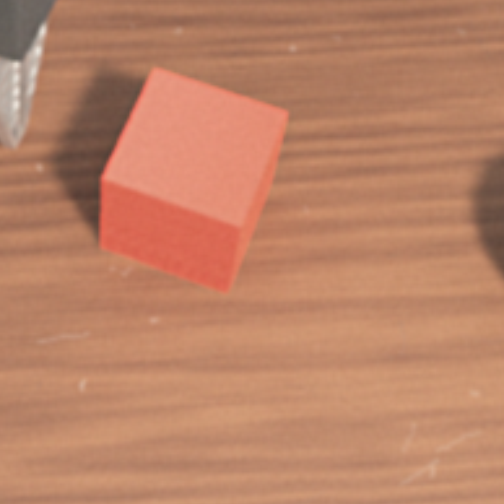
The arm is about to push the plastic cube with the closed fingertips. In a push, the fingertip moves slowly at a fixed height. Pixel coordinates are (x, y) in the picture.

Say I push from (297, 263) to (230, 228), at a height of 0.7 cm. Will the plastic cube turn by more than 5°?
No.
